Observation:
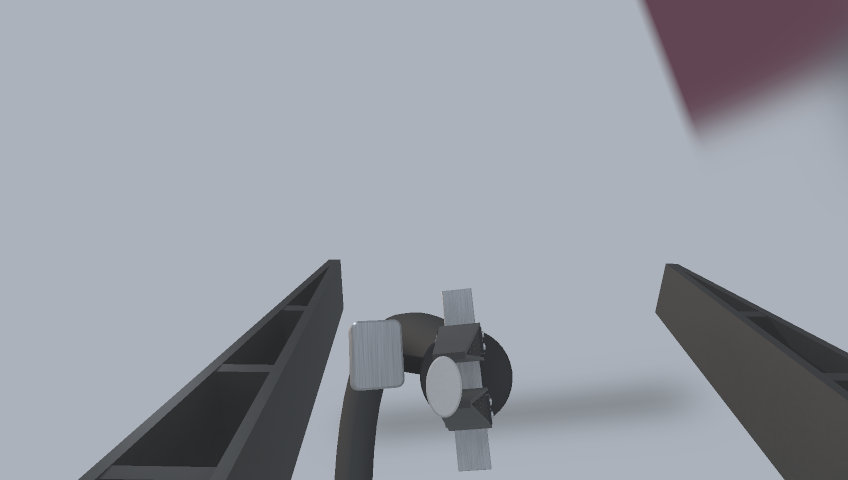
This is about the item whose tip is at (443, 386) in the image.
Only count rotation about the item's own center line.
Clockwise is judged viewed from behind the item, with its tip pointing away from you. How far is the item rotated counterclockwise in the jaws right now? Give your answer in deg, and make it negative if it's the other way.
+4.2
